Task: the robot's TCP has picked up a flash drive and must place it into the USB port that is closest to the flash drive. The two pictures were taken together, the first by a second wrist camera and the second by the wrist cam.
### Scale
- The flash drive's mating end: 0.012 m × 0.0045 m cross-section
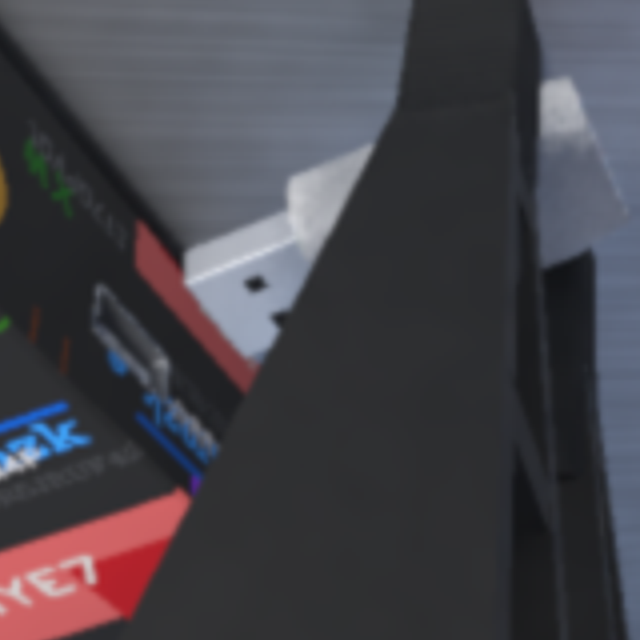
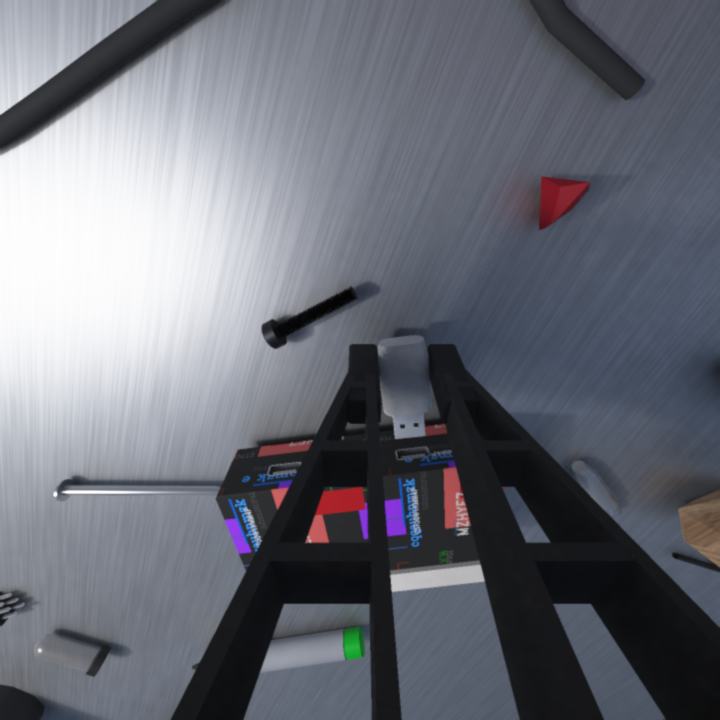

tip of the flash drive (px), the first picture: (214, 306)
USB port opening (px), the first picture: (132, 345)
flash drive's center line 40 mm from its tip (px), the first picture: (599, 151)
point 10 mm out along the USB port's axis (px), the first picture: (226, 312)
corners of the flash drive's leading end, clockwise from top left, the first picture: (183, 250), (243, 326), (244, 359), (182, 284)
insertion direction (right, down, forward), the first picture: [-0.93, 0.34, 0.12]
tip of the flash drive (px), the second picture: (409, 434)
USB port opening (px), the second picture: (412, 453)
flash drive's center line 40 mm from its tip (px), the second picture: (401, 341)
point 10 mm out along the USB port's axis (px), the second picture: (411, 433)
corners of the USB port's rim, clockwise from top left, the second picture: (396, 450), (426, 447), (429, 455), (398, 459)
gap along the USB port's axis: 9.0 mm
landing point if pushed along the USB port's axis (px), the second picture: (411, 451)
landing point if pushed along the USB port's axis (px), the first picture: (130, 335)

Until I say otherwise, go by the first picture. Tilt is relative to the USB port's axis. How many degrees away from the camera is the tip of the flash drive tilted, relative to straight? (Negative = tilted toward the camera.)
-2°

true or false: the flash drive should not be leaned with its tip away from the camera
false

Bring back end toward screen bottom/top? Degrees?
Toward screen bottom, 2°

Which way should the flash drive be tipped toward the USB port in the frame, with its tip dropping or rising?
rising

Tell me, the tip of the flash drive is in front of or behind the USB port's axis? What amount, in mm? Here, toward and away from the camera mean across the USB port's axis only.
behind, 0.3 mm
